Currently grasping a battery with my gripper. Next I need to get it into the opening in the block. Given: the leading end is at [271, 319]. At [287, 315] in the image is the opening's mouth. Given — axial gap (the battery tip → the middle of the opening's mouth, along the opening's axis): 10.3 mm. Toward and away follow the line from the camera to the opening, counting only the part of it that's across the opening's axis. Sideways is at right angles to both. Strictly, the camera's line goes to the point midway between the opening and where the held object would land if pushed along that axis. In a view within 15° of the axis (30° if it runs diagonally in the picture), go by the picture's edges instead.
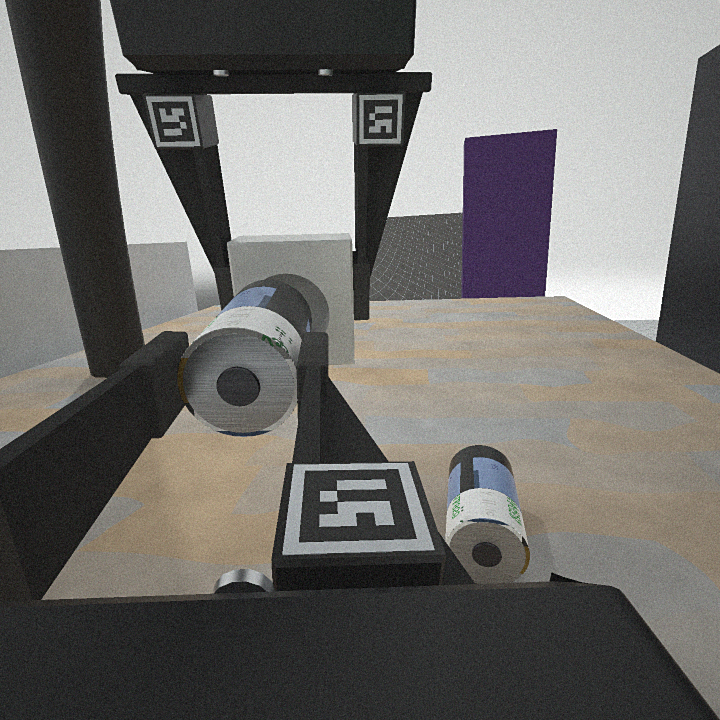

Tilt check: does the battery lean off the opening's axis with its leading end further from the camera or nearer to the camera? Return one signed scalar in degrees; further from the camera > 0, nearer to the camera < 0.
-0.5
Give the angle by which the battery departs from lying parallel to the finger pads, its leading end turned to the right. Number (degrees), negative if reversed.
1.1
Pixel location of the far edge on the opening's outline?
[274, 351]
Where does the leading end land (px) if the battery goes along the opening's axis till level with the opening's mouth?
[274, 312]
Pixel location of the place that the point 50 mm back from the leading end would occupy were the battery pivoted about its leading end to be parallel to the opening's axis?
[250, 369]
